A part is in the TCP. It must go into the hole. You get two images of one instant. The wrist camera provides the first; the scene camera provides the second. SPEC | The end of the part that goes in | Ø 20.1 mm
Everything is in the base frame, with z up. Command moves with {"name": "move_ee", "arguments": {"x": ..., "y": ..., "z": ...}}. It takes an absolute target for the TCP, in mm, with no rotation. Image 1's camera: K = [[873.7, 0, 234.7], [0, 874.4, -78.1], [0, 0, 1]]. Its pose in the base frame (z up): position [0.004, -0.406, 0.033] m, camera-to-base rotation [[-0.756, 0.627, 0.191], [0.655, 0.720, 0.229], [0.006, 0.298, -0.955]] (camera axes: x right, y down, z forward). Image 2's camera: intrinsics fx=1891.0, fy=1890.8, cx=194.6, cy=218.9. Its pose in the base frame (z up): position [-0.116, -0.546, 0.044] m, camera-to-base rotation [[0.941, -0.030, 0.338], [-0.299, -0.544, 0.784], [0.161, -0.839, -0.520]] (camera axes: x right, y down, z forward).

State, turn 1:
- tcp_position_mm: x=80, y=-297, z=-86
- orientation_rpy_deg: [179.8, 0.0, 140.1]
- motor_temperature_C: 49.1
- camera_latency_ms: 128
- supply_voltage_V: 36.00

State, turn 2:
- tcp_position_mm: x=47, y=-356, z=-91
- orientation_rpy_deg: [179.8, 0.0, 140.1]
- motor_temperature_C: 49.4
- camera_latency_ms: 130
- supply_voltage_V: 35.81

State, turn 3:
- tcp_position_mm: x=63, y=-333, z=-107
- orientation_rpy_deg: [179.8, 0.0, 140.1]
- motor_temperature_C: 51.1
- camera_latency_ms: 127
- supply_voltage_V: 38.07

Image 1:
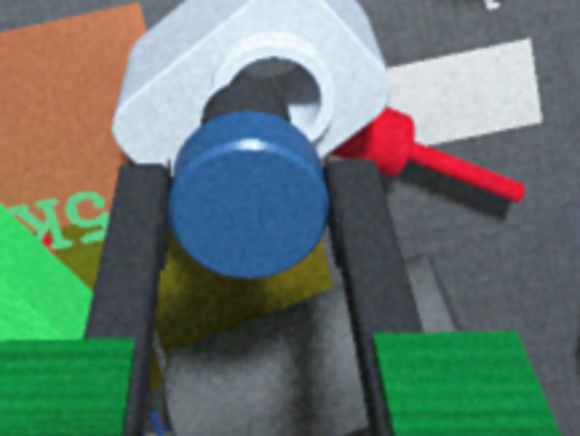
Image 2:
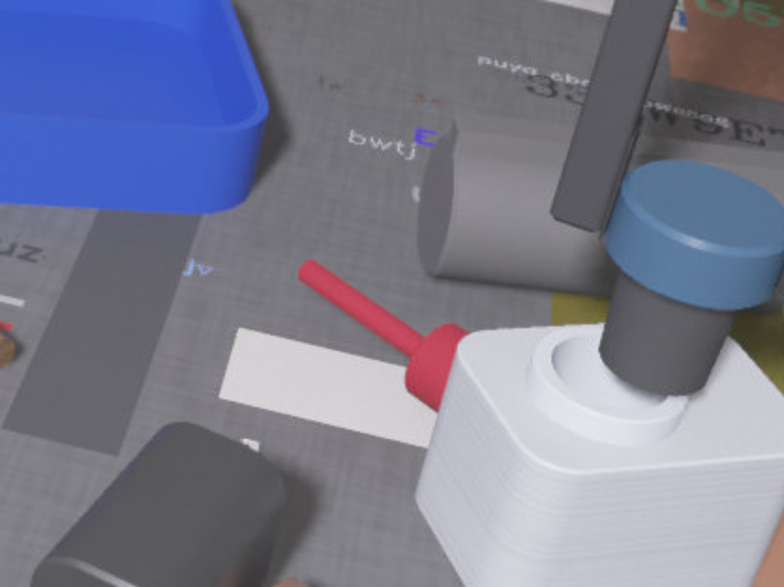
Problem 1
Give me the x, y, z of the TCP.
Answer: x=63, y=-333, z=-107

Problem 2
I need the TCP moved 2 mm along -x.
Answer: {"name": "move_ee", "arguments": {"x": 61, "y": -333, "z": -107}}
